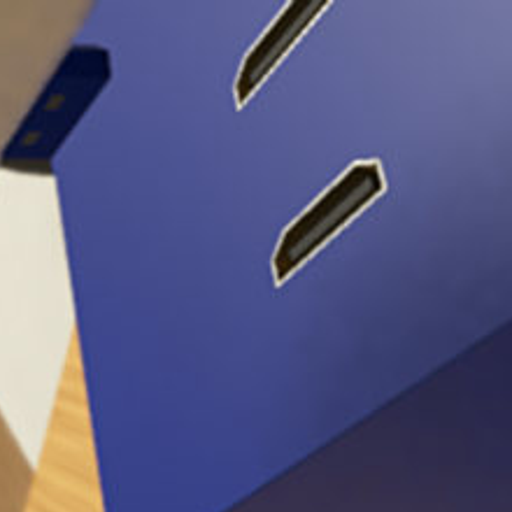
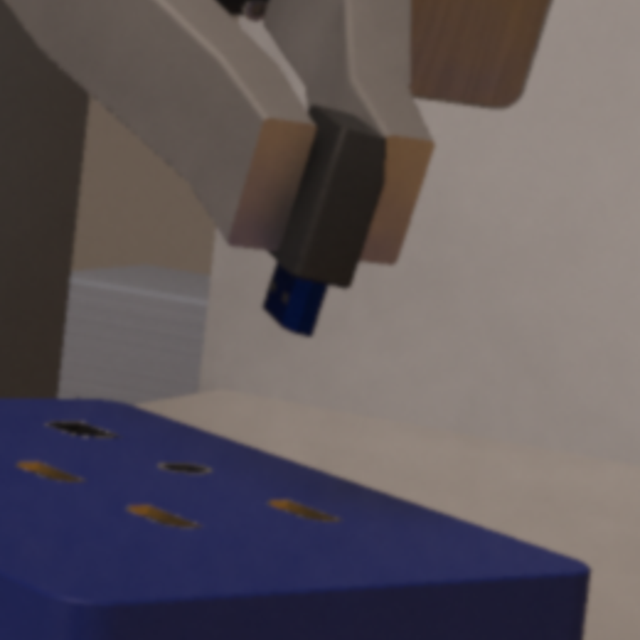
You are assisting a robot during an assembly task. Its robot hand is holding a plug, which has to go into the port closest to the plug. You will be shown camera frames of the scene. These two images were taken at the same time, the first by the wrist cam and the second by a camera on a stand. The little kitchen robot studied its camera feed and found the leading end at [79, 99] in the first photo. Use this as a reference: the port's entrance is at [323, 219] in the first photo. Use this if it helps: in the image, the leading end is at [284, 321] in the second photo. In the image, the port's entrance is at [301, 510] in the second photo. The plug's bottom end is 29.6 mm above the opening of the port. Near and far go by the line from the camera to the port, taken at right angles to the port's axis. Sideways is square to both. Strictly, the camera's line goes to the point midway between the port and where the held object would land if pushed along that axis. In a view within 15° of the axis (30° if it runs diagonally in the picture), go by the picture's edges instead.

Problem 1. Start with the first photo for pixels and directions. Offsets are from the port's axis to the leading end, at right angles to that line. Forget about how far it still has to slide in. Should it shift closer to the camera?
Yes
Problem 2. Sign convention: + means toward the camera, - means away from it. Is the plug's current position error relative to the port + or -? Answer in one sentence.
The error is -.
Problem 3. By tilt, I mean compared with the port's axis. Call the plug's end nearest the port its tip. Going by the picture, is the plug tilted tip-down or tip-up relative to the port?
tip-up
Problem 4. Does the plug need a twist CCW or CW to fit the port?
It needs a 16° twist CCW.
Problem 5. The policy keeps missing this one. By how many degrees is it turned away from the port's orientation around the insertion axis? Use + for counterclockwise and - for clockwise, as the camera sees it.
-16°
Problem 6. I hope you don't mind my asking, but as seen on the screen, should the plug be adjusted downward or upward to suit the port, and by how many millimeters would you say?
Downward, 4.3 mm
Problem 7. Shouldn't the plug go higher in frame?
No
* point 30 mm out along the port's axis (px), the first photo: [88, 154]
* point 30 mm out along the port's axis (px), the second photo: [322, 318]
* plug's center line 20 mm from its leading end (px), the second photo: [324, 197]
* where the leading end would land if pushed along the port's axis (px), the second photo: [262, 513]
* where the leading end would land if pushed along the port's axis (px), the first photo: [306, 167]
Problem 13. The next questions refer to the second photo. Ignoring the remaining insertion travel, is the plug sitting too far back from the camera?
No.
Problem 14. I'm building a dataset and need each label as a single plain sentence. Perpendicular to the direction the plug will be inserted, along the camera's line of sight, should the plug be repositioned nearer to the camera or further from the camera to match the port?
It should be repositioned further from the camera.
